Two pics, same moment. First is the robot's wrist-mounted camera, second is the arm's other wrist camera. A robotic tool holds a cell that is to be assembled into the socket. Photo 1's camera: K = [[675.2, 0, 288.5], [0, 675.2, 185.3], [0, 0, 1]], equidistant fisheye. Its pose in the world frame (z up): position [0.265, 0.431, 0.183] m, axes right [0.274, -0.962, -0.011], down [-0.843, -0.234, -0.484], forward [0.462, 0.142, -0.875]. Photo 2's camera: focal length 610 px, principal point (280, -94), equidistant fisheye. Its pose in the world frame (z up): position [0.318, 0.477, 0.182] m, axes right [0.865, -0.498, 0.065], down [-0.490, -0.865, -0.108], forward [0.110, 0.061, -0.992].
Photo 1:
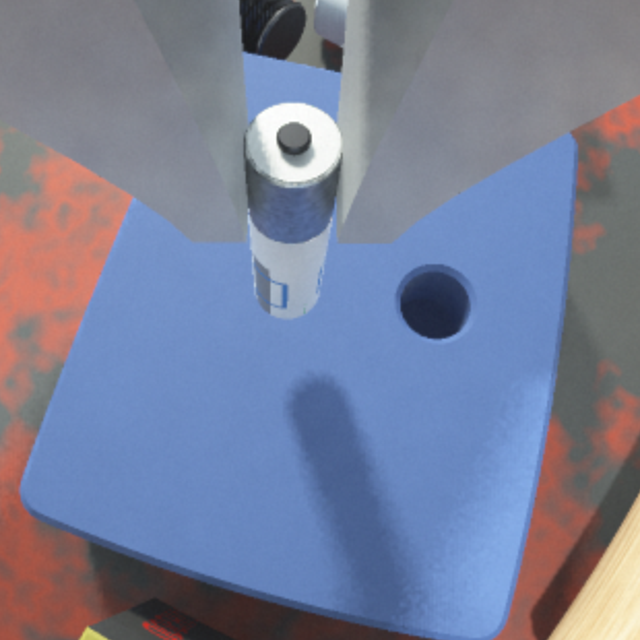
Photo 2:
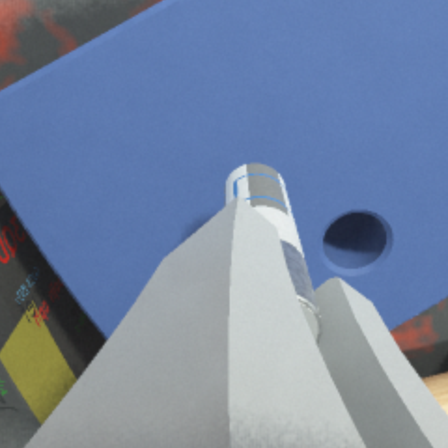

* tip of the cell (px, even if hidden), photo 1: (287, 288)
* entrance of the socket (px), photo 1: (436, 302)
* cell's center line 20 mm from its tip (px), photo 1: (289, 237)
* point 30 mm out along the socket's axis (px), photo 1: (475, 234)
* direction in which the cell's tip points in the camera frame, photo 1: [-0.02, 0.48, 0.88]
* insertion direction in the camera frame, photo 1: [0.01, 0.48, 0.88]
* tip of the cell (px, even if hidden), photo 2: (254, 190)
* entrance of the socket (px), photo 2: (356, 243)
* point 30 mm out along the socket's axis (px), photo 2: (389, 317)
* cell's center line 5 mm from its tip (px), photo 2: (256, 201)
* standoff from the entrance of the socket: 13.2 mm
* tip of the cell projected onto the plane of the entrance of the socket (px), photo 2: (252, 167)
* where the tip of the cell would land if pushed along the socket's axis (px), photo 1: (288, 314)
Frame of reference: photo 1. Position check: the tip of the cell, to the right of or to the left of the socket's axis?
left
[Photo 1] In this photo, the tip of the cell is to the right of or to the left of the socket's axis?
left
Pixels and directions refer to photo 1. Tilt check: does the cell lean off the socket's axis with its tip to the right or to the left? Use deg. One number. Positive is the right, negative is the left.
-2
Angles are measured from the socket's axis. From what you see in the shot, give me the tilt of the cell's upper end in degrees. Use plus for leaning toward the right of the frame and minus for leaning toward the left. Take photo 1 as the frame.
2°
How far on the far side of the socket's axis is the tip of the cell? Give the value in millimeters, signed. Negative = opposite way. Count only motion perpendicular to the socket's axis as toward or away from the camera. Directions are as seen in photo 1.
-9.7
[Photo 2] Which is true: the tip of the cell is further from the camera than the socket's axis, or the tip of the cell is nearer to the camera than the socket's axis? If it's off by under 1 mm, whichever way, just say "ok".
nearer
